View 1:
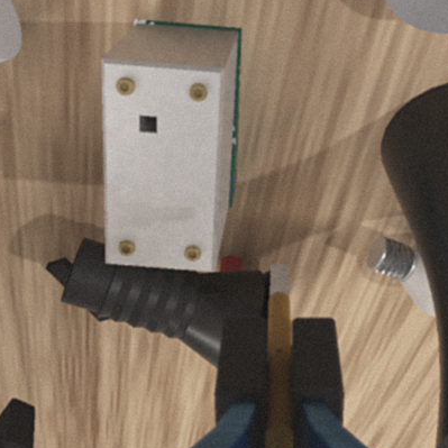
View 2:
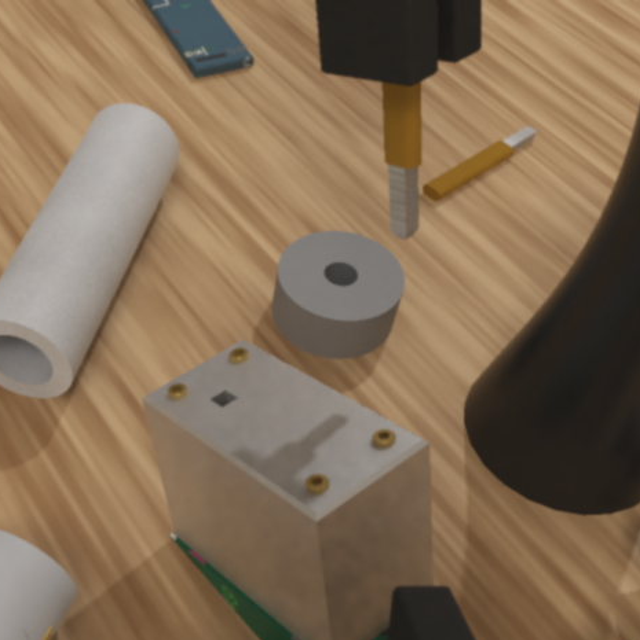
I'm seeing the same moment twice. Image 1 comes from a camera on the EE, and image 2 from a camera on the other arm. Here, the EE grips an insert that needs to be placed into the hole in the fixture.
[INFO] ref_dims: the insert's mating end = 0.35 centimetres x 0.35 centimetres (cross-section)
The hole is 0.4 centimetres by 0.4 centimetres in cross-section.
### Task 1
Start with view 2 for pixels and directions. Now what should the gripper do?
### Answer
Roll the insert 3.9 deg clockwise, as seen from its tail end. Move the insert 36.4 mm to the left and 5.6 mm toward the viewer. Then push it straight in.
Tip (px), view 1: (279, 268)
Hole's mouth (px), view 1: (148, 124)
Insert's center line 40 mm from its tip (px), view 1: (279, 402)
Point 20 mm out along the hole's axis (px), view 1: (129, 156)
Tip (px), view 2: (404, 236)
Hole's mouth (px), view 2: (223, 398)
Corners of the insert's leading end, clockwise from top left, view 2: (396, 237), (404, 232), (413, 235), (405, 240)
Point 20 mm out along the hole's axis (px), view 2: (208, 312)
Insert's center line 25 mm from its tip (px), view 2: (401, 99)
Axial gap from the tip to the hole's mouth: 27.2 mm
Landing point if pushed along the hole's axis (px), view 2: (409, 360)
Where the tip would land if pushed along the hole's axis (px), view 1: (282, 210)
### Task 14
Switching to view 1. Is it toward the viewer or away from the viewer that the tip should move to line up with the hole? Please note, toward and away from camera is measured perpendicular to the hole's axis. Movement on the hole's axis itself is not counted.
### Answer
Toward
